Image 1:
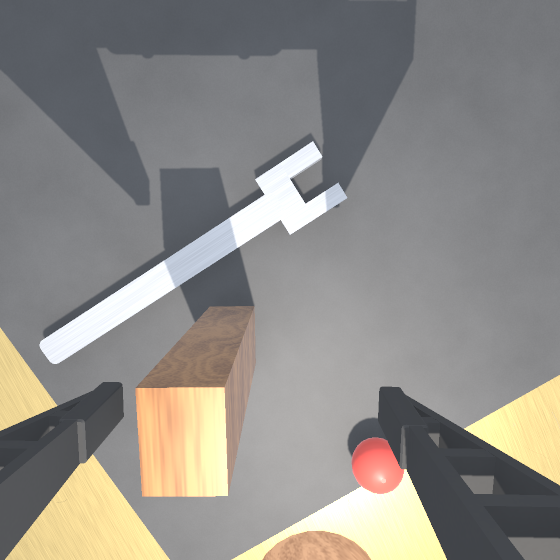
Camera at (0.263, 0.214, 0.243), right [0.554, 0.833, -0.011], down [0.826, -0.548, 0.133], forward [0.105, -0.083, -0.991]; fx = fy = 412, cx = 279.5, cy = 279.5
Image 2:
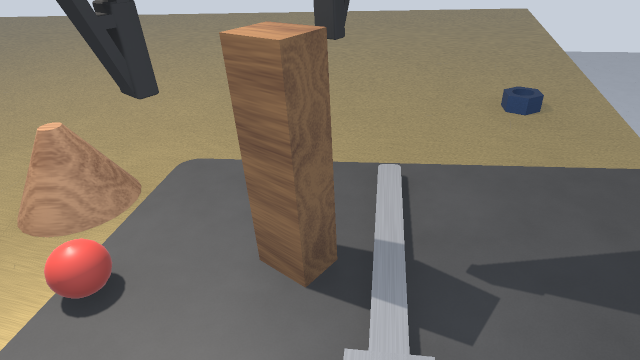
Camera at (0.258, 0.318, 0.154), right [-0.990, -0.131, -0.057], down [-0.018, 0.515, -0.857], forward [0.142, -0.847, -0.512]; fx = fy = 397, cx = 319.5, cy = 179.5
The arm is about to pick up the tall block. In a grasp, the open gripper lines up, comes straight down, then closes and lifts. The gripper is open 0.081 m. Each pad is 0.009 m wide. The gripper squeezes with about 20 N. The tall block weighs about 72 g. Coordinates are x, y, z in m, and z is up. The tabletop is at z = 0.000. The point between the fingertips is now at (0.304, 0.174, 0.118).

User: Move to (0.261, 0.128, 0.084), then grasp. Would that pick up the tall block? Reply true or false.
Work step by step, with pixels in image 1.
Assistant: Open fingertips: (0, 339) and (202, 342)
Their height above the table: 0.084 m
Way in: a finger hits the tall block at (178, 397).
Answer: false

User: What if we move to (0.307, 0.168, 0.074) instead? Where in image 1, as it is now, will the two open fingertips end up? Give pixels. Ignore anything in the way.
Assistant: (158, 369) and (347, 372)

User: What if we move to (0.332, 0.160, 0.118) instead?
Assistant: (139, 491) and (386, 495)

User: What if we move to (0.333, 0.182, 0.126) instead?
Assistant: (191, 470) and (456, 475)

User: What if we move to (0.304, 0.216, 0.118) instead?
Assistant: (232, 329) and (494, 333)

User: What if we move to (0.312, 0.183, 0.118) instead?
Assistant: (160, 405) and (414, 410)

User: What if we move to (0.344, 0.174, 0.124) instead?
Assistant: (190, 507) and (447, 512)
